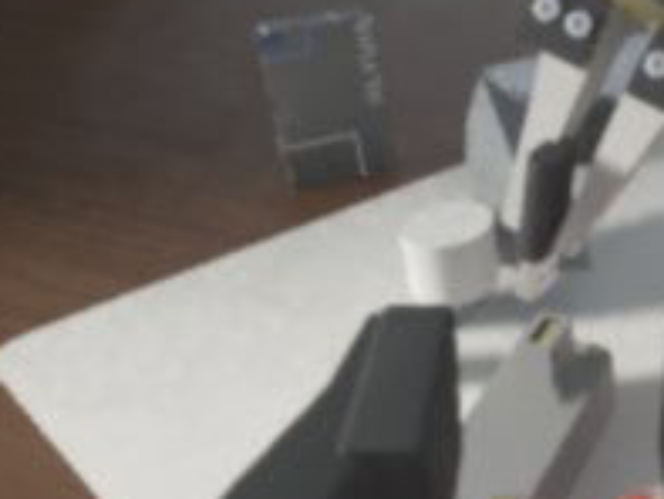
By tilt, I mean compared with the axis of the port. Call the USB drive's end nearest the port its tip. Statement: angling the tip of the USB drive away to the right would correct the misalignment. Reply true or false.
true
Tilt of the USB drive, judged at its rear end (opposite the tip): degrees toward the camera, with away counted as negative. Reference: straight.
5°
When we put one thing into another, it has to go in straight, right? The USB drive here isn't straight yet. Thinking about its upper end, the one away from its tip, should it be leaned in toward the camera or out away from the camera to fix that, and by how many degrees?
Out away from the camera, 5 degrees.
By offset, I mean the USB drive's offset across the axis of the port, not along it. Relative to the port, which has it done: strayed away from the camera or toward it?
toward
